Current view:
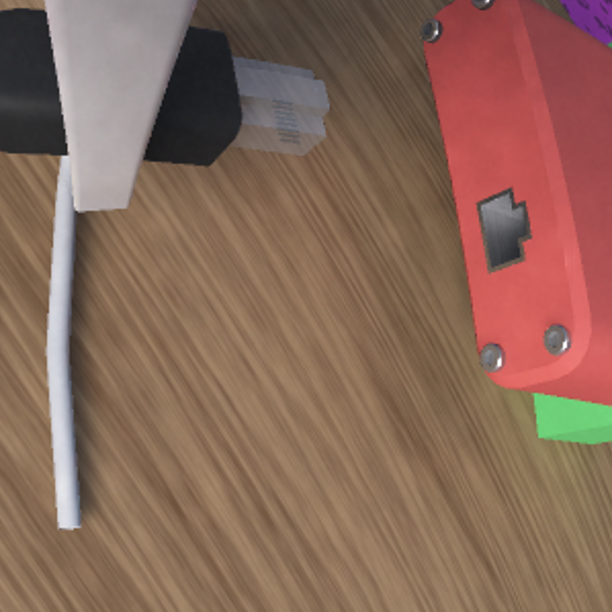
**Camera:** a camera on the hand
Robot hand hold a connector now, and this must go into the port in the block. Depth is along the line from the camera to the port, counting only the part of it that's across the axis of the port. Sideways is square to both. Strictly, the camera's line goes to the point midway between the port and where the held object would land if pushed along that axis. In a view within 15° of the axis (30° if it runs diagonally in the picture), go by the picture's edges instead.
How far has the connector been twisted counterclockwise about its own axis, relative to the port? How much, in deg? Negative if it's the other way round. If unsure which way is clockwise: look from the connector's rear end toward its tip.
1
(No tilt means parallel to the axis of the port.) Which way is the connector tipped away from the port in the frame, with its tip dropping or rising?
rising
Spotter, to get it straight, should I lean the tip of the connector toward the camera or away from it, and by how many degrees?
Away from the camera, 6°
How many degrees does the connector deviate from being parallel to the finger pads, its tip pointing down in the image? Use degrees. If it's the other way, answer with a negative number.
0
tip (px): [309, 113]
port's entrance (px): [500, 230]
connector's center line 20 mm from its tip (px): [184, 95]
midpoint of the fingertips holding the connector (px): [92, 113]
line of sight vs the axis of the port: 42°
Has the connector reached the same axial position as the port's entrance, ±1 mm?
no
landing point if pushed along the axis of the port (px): [491, 173]
